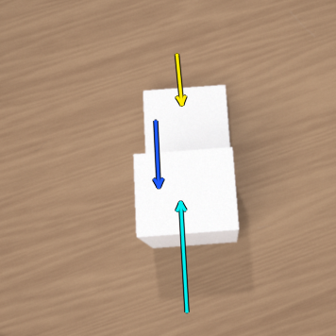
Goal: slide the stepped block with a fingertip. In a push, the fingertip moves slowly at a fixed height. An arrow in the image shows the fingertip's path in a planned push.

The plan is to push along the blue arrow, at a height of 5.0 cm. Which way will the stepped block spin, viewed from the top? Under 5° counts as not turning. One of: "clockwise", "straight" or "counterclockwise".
counterclockwise
